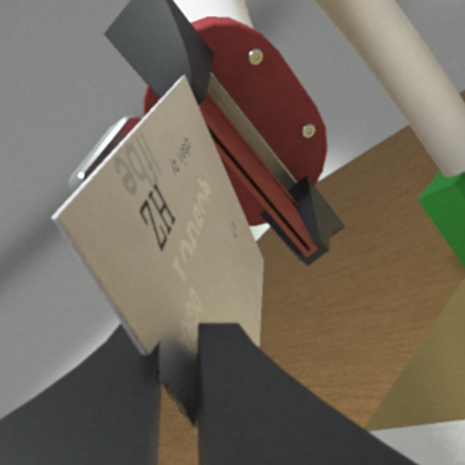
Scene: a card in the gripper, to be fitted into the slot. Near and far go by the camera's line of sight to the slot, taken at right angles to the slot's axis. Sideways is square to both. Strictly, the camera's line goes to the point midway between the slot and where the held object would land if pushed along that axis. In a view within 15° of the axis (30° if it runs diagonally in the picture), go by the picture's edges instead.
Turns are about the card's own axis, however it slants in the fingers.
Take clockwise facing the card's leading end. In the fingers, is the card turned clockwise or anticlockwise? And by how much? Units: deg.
27.5° clockwise
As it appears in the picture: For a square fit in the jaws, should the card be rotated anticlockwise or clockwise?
clockwise
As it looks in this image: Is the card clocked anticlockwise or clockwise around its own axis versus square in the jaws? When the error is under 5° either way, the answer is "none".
anticlockwise
